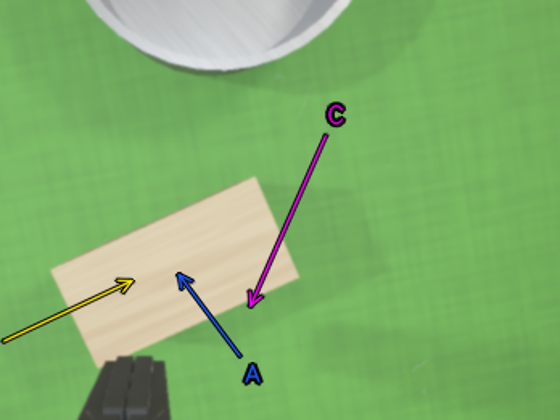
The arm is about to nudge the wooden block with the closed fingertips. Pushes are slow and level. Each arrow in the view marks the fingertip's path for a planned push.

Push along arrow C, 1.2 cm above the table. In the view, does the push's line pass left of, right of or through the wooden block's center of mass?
Right of it

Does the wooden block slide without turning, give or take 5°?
No
